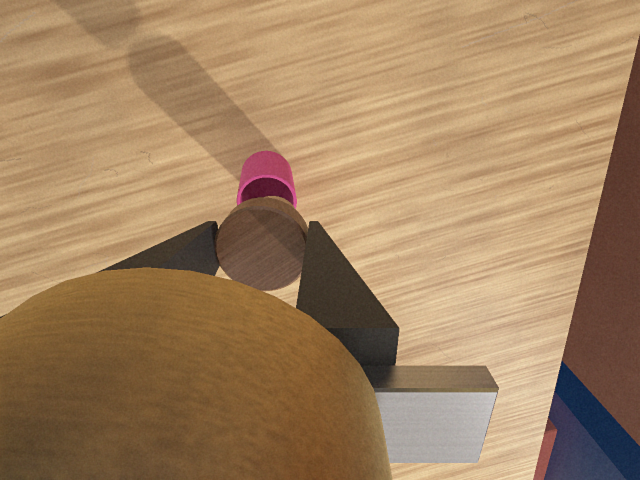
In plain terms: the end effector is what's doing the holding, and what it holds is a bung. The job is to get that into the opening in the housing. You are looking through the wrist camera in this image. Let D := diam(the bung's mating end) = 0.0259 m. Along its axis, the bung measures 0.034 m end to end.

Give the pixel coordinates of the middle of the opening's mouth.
(267, 202)

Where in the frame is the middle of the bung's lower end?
(273, 220)

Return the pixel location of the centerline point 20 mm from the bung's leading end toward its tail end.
(267, 237)

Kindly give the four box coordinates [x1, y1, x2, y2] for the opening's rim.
[239, 177, 293, 225]

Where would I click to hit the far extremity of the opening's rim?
(267, 225)

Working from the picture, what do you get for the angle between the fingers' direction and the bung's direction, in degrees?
0

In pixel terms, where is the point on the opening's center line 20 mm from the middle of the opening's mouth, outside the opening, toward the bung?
(267, 221)

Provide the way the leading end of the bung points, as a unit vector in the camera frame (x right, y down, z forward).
[0.00, -0.40, 0.92]

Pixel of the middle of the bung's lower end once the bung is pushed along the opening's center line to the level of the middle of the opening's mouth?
(273, 207)

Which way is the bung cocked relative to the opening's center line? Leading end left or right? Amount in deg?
9 degrees right

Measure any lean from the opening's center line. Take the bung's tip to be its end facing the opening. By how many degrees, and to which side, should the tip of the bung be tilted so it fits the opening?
9° to the left

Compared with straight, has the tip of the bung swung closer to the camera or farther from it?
farther

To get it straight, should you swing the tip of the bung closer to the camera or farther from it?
closer

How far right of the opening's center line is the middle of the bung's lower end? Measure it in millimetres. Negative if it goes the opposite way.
+3.0

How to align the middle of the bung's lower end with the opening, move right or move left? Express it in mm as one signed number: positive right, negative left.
-3.0

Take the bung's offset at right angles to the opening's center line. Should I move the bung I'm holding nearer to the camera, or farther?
I should move it nearer.

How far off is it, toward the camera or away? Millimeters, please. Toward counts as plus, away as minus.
-2.9 mm
